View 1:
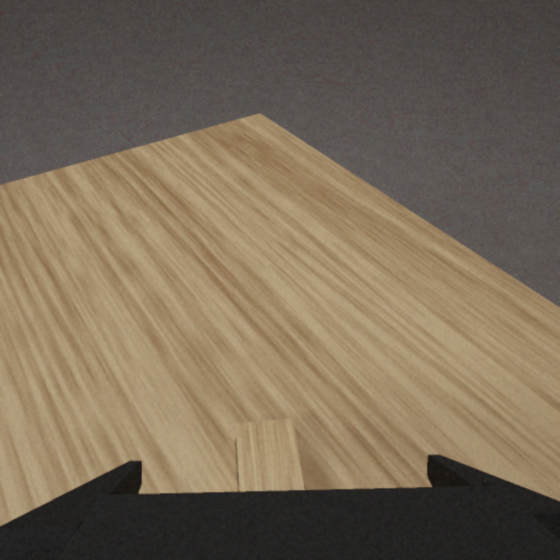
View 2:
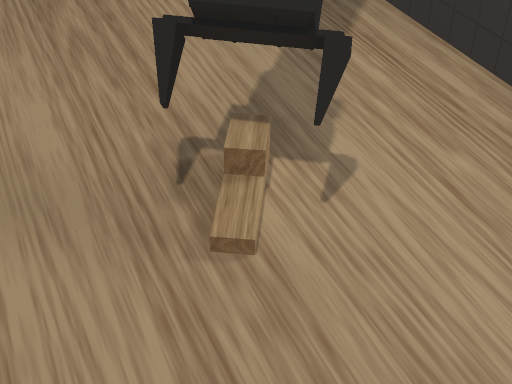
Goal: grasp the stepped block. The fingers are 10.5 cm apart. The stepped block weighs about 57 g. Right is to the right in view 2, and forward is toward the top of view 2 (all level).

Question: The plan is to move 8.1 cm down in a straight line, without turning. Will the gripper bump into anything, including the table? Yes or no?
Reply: Yes
